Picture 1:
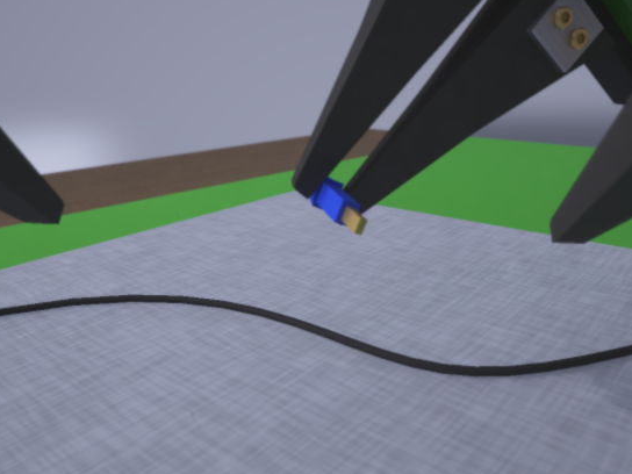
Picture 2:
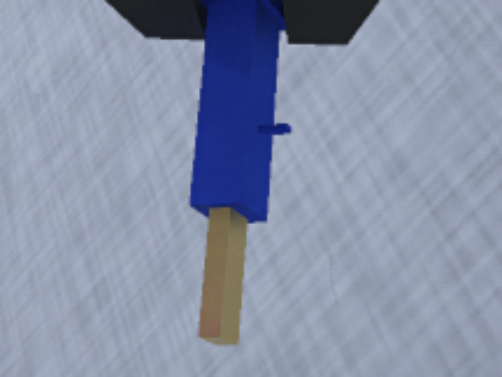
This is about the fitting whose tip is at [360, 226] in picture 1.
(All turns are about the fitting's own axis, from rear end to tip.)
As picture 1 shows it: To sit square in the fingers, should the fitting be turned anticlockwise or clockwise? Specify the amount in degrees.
clockwise, 18°

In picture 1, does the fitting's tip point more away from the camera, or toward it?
toward

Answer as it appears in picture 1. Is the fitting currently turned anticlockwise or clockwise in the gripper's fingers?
anticlockwise

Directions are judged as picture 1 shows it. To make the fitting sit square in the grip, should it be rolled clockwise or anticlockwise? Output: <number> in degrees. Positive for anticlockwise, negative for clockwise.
-18
